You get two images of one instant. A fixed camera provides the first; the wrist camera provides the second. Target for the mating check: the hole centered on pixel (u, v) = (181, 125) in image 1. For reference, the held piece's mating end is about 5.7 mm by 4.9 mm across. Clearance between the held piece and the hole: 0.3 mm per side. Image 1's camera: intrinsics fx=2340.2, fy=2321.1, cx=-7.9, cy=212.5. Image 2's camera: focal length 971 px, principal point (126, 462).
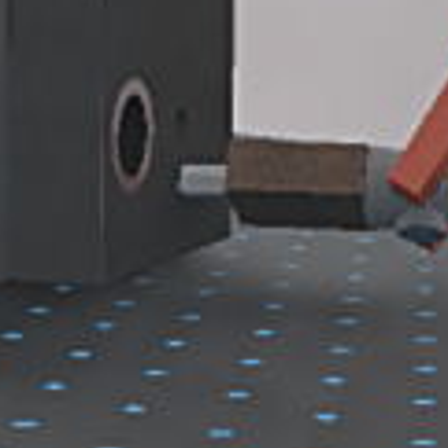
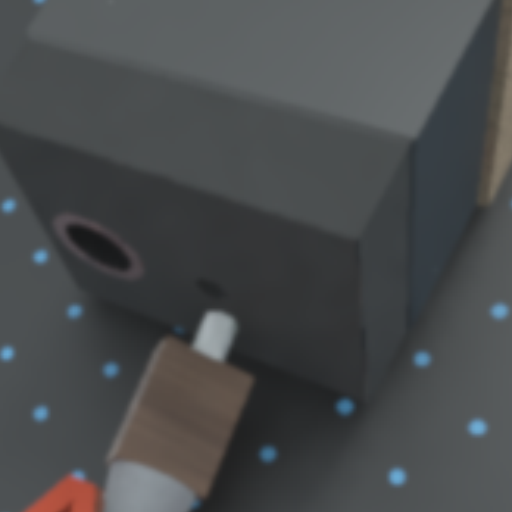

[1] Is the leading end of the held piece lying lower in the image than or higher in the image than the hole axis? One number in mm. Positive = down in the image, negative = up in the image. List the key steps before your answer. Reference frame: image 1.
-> Tip at (183, 181), hole at (181, 125)
Gap along the axis ≈ 0.4 mm
Pushed straight in, it lands at (181, 181)
Its miss has a component of 56.1 px down in the image
Scale that way ≈ 6.07 px/mm
Offset = 56.1 / 6.07 = 9.2 mm
Answer: +9.2
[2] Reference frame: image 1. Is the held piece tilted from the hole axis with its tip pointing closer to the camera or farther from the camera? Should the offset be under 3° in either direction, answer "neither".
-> closer
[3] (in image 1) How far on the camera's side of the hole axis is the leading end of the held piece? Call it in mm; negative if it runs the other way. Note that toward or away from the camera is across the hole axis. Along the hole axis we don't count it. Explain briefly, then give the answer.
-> Image 1: tip at (183, 181), hole at (181, 125)
Image 2: tip at (222, 319), hole at (211, 289)
Let g be the gap along the axis, d the offset away from image 1's camera, and s the offset downward in image 1
s ≈ 9.2 mm
In image 1 it looks 0.8 mm out along the axis: 0.94 g + 0.34 d = 0.8
In image 2 it looks 4.2 mm across the axis (right is positive): 0.95 d + 0.31 s = 4.2
Solving: g = 0.3 mm, d = 1.4 mm
Answer: -1.4
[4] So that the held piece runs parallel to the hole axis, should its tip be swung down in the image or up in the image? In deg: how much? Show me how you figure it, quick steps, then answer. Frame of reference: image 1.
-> Tip at (183, 181)
30 mm back along its center line: (366, 188)
If it were straight, that would be at (362, 191)
The difference has a component of 3.0 px up in the image
At about 6.23 px/mm, that's 3.0 / 6.23 = 0.5 mm
Its back end leans asin(0.5 / 30) = 1° that way, so its tip points down in the image
Answer: 1° up
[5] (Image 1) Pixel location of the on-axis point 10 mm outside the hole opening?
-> (239, 127)
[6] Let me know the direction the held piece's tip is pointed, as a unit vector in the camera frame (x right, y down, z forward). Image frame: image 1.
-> [-0.95, -0.04, 0.30]
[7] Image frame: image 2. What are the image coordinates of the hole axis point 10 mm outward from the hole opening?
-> (182, 340)
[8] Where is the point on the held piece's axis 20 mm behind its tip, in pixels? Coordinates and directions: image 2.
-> (178, 422)
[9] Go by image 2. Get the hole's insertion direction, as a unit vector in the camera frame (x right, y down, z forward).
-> [0.49, -0.85, 0.19]
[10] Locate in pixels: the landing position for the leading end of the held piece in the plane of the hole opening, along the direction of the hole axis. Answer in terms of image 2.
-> (223, 318)
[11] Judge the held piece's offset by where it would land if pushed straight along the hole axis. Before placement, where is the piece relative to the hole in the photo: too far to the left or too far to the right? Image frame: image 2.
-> It's too far to the right.
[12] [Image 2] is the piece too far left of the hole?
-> no
